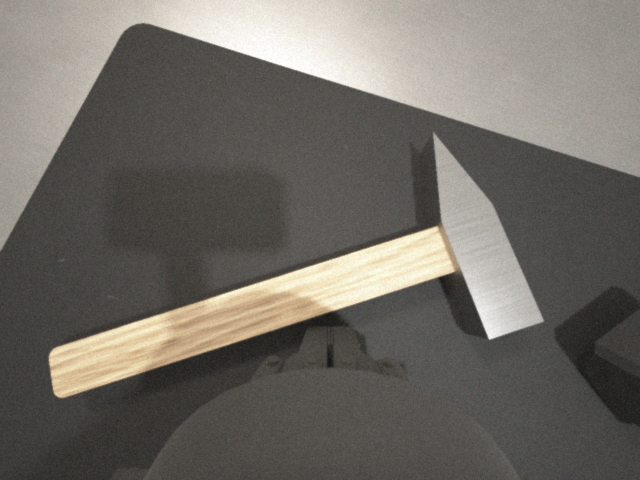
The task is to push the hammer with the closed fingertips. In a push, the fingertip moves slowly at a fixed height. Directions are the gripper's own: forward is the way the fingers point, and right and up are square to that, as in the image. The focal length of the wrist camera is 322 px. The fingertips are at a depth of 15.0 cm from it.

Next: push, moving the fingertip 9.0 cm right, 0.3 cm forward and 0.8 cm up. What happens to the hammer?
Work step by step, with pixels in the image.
The push goes from (330, 337) to (524, 320).
In the image, it goes mostly right.
The center of mass is at (444, 256). Projected to the push's height, it's at (439, 257).
The push's line passes below the center of mass.
Pushing right, below the center of mass, turns it counterclockwise.
Answer: It slides, and turns counterclockwise by about 35° (seen from above).
